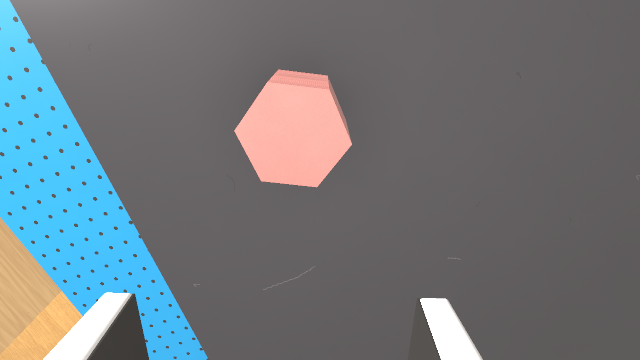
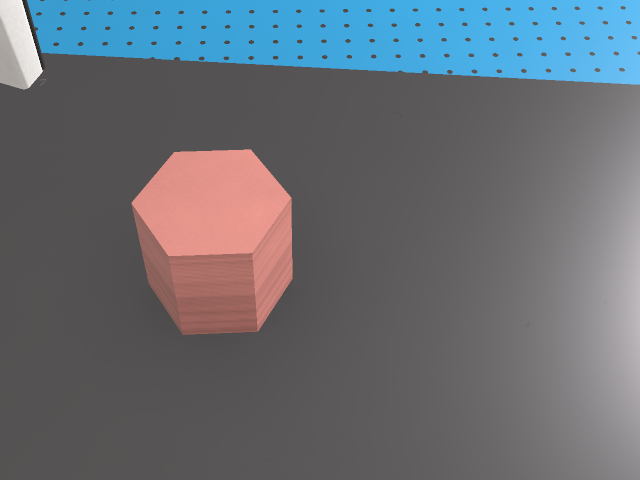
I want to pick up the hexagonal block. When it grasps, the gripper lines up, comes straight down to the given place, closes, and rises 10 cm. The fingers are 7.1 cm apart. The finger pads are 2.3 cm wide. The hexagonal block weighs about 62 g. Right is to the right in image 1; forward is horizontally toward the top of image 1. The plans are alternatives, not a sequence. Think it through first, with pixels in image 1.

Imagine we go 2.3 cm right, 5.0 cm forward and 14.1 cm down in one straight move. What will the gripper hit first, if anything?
Path of the gripper's tip: (277, 330) to (342, 70)
Height above the table: 11.9 cm to -2.2 cm
After 8.3 cm, a finger hits the hexagonal block at (240, 141).
Answer: The hexagonal block

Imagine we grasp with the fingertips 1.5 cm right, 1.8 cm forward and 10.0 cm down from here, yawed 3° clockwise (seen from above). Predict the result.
Open fingertips: (255, 142) and (400, 152)
Their height above the table: 1.9 cm
Way in: a finger hits the hexagonal block at (246, 152).
Answer: A finger hits the hexagonal block on the way in.

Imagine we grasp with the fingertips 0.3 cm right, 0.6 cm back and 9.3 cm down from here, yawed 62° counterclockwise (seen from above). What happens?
Open fingertips: (272, 250) and (340, 138)
Their height above the table: 2.7 cm
Way in: a finger hits the hexagonal block at (347, 149).
Answer: A finger hits the hexagonal block on the way in.

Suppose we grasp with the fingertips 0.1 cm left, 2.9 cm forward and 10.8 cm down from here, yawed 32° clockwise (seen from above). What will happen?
Open fingertips: (233, 81) and (354, 157)
Their height above the table: 1.1 cm
Way in: clear.
The fingers overlap it by 3.1 cm from their tips.
Width at the pads: 4.4 cm
Once gripped, the pads press on it head-on.
Weight: about 62 g
Center of mass: (296, 124), 0.1 cm horizontally from the middle of where it's gripped
The pads can hold that.
Answer: It's held firmly, and lifts cleanly.

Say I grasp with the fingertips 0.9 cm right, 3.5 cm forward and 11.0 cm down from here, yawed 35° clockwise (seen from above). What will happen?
Open fingertips: (254, 64) and (370, 148)
Their height above the table: 0.9 cm
Way in: clear.
The fingers overlap it by 3.4 cm from their tips.
Width at the pads: 4.3 cm
Once gripped, the pads press on it head-on.
Weight: about 62 g
Center of mass: (296, 124), 1.0 cm horizontally from the middle of where it's gripped
The pads can hold that.
Answer: It's held firmly, and lifts cleanly.

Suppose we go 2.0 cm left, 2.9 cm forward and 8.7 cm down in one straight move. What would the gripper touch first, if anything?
Path of the gripper's tip: (277, 330) to (250, 134)
Height above the table: 11.9 cm to 3.2 cm
After 8.3 cm, a finger hits the hexagonal block at (335, 164).
Answer: The hexagonal block
